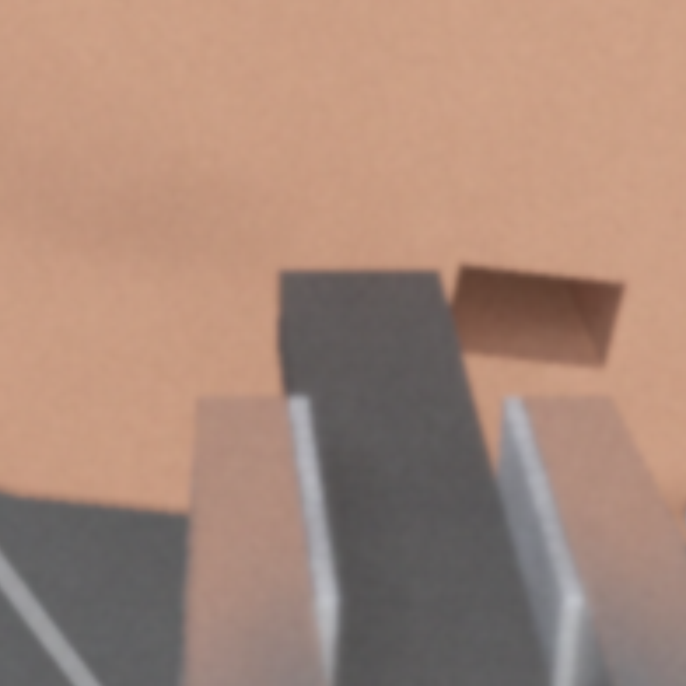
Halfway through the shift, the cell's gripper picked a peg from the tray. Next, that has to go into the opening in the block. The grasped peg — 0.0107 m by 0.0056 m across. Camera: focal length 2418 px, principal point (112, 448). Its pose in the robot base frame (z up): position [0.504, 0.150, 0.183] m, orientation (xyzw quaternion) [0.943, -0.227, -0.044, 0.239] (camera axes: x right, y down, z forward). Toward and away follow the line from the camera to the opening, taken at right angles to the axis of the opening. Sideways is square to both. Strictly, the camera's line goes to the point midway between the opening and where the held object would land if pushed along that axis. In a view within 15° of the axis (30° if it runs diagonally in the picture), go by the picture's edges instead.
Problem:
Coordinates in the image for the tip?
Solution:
(357, 307)
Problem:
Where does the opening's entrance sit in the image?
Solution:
(532, 317)
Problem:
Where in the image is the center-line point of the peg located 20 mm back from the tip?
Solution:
(384, 448)
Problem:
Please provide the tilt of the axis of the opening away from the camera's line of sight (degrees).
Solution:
27
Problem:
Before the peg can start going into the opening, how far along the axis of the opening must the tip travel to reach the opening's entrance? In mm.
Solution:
6.3 mm
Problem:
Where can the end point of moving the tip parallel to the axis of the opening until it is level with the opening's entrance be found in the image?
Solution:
(346, 269)
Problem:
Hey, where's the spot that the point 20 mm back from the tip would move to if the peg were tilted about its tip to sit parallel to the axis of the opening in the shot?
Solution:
(395, 447)
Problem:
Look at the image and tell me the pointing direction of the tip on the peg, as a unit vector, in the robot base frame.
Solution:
[0.03, -0.01, -1.00]
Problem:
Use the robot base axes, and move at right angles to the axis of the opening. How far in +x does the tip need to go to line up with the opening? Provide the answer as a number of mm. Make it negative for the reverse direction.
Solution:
+10.2
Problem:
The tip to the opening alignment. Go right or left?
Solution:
right
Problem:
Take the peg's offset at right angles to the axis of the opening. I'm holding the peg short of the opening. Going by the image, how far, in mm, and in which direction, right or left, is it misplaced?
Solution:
11.1 mm, left
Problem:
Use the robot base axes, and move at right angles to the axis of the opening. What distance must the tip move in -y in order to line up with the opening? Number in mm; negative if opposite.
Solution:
+9.4
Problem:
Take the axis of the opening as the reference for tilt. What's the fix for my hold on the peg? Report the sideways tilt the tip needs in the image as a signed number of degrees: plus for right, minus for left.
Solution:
-2°
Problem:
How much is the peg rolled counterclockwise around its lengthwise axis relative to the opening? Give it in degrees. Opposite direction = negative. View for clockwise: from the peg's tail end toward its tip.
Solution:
+8
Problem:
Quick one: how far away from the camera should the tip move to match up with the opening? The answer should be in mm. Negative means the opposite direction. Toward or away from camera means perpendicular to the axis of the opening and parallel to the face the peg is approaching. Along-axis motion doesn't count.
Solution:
+8.4
